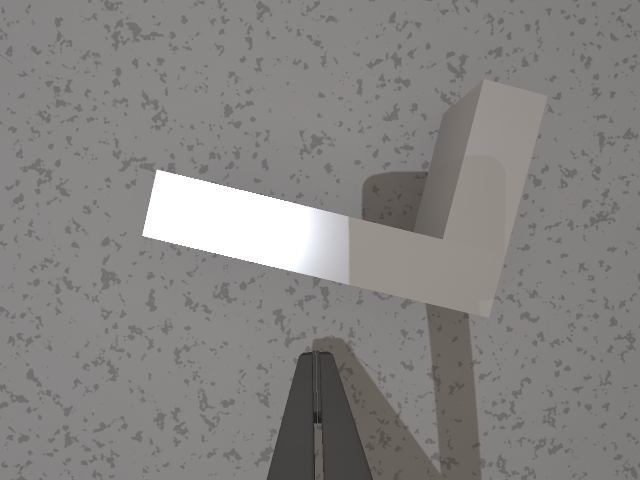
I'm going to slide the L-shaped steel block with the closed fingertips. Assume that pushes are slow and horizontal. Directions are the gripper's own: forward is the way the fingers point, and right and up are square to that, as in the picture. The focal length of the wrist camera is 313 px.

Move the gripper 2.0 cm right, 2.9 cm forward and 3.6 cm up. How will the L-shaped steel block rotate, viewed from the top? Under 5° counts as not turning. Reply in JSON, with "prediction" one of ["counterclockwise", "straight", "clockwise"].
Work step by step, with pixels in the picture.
The push goes from [316, 358] to [364, 235].
In the picture, it goes mostly up.
The center of mass is at [370, 221].
The push's line passes through the center of mass.
Pushing up, through the center of mass, slides it with almost no turn.
Answer: {"prediction": "straight"}
